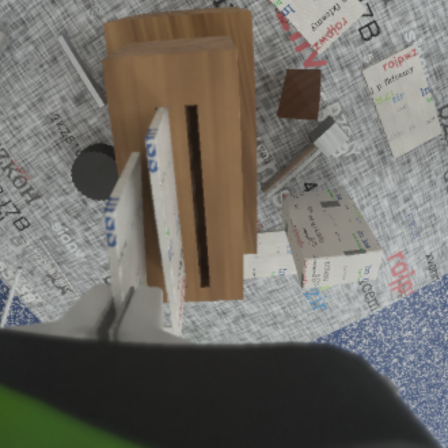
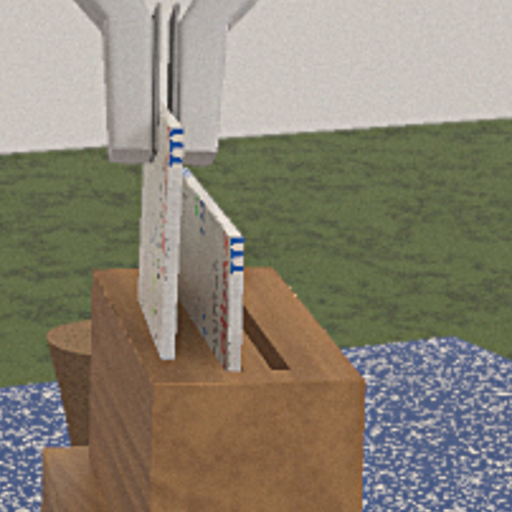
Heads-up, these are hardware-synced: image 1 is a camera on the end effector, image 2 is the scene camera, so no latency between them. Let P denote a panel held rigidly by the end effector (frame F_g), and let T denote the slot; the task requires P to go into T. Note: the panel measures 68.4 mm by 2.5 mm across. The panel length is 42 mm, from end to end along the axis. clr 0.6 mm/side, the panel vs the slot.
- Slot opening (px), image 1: (199, 208)
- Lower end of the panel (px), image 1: (141, 246)
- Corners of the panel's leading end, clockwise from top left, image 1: (132, 153), (140, 153), (149, 320), (143, 319)
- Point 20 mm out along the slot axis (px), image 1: (197, 243)
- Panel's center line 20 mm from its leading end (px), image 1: (133, 280)
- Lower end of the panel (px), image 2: (154, 328)
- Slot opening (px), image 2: (248, 324)
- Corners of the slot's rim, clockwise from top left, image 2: (211, 284), (228, 284), (291, 370), (271, 370)
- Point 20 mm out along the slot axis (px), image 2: (251, 225)
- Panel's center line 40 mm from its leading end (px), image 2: (163, 120)
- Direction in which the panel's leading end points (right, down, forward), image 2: [-0.04, 1.00, 0.07]
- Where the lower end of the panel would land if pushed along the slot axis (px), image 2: (154, 342)
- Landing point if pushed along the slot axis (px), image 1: (142, 241)
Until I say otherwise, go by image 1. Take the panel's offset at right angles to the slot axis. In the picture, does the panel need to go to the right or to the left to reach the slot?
It needs to go to the right.
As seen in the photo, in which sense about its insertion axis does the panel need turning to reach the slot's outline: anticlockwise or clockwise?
anticlockwise
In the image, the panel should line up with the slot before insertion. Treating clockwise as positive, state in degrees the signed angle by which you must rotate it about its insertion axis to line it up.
-4°
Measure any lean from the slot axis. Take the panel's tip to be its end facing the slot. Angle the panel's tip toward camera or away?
toward
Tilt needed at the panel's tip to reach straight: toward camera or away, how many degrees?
Toward, 5°
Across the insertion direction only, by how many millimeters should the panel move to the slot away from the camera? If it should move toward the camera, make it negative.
-17.3 mm
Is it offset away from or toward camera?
Away
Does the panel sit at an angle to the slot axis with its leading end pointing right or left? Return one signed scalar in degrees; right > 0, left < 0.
-1
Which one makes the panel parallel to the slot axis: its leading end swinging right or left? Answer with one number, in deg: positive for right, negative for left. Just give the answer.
1
